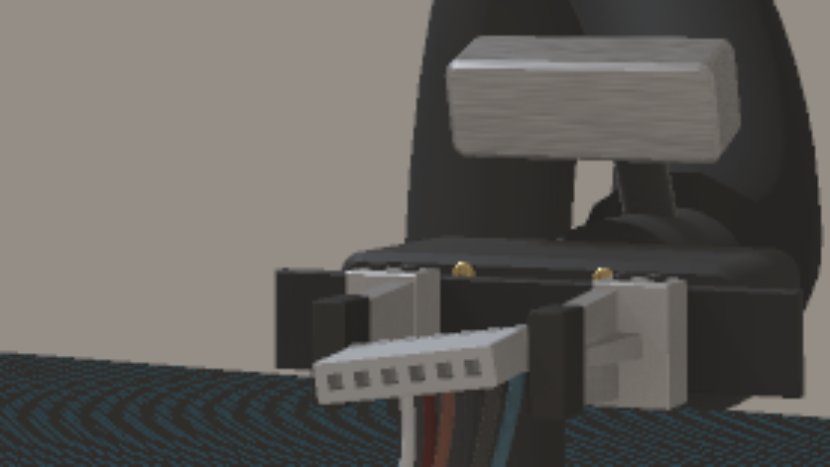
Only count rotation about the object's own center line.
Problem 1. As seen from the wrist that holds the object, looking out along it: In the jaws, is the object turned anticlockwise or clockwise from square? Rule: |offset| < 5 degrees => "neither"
Clockwise

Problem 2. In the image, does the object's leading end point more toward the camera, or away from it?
Toward

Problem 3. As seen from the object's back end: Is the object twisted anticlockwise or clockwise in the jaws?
Clockwise
